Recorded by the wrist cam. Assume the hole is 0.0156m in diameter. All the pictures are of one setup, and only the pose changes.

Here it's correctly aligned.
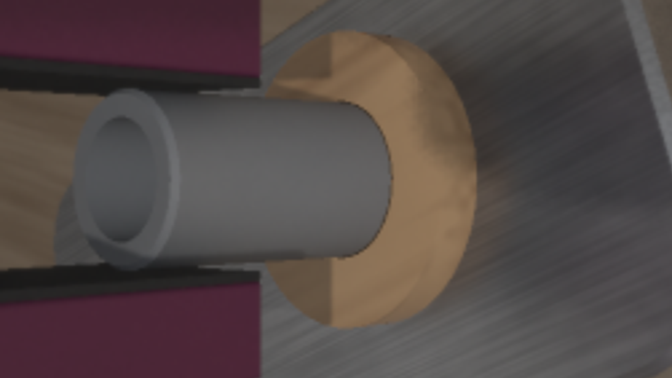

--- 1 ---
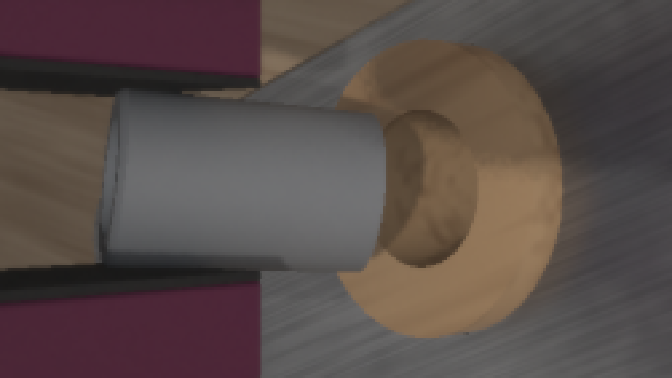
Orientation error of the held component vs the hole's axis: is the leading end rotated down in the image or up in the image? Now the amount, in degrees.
down, 5 deg
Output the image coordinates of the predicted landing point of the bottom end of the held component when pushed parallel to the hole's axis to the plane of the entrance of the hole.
[403, 191]

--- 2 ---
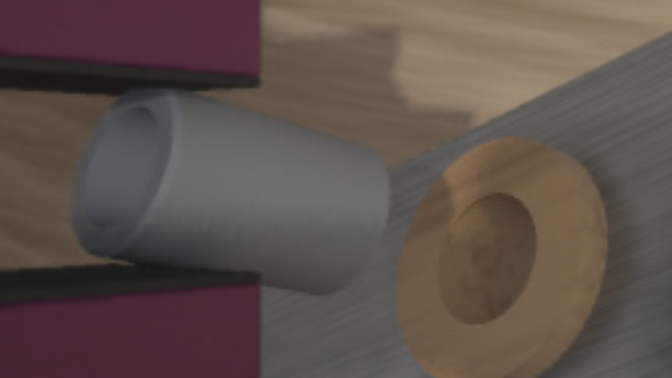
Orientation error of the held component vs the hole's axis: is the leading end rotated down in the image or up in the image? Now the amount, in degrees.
0 deg
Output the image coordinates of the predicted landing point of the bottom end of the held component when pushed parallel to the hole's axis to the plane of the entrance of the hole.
[505, 260]

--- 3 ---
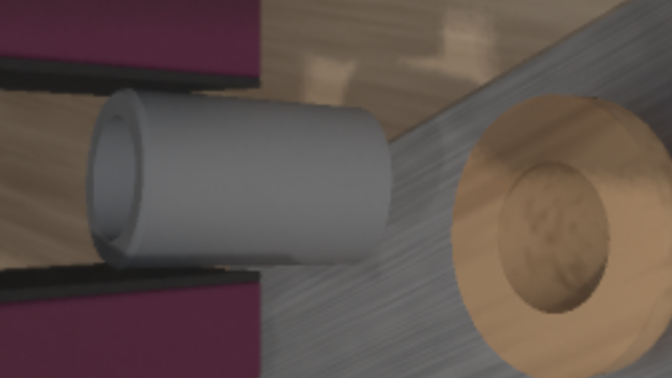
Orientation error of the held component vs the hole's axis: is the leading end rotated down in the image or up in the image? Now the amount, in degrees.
down, 3 deg
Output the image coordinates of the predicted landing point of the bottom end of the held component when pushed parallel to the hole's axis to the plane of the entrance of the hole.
[461, 185]

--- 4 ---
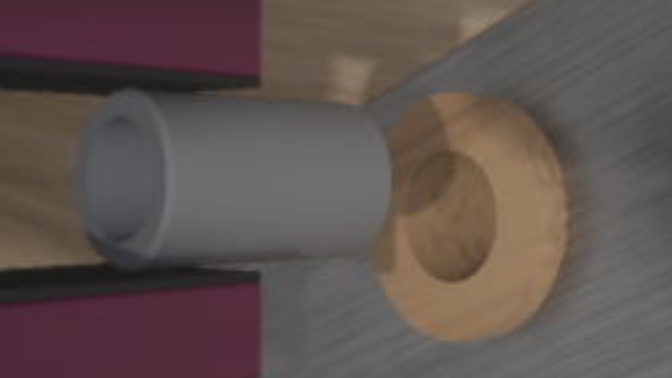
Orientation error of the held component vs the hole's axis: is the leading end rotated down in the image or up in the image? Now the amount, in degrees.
0 deg
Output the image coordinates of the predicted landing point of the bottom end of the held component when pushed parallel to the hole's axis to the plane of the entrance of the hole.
[499, 179]

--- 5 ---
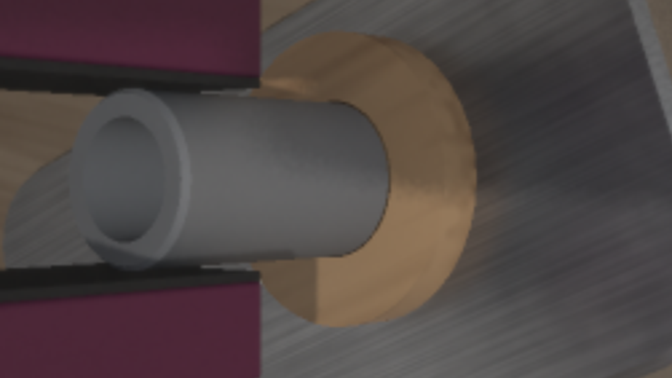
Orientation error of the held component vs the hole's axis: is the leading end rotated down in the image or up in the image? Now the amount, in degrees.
0 deg
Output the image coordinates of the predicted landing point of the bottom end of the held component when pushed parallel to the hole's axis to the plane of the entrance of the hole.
[332, 179]

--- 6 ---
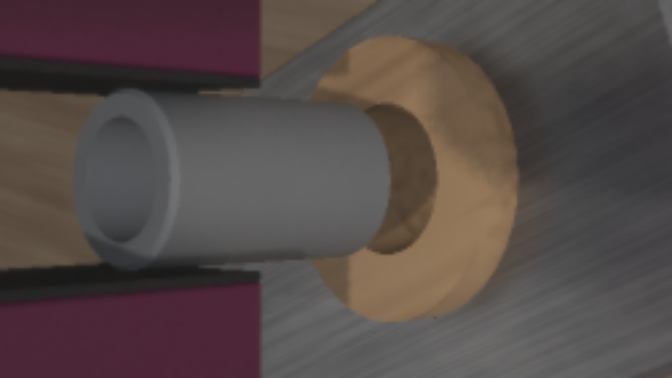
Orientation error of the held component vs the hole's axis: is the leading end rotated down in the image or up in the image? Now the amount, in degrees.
0 deg
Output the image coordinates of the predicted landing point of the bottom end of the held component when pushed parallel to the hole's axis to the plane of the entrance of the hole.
[384, 179]
